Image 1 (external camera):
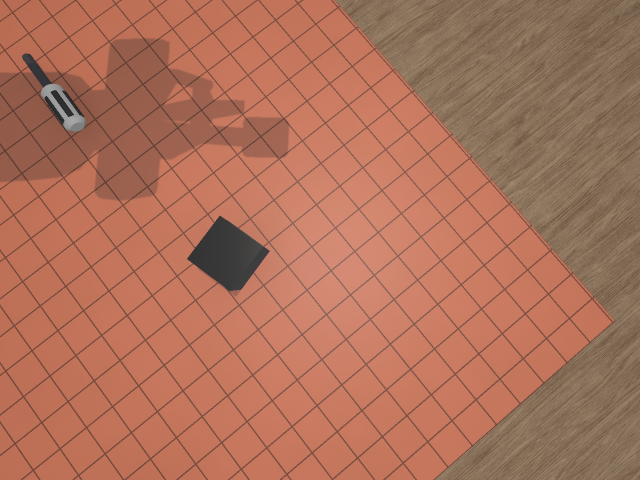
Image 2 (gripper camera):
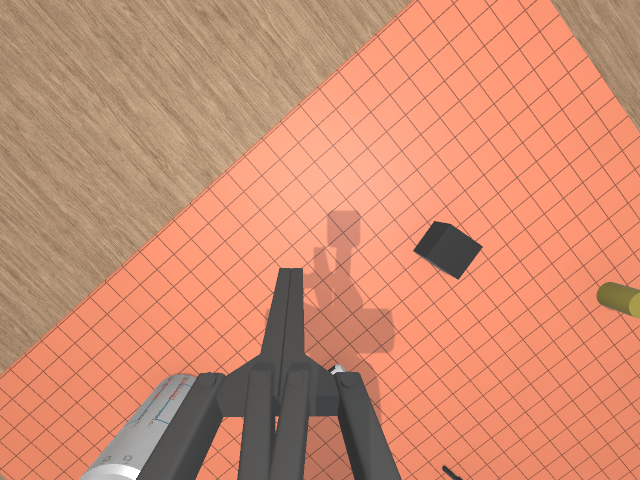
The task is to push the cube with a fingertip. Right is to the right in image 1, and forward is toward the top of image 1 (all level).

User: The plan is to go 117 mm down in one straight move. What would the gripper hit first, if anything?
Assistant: Nothing
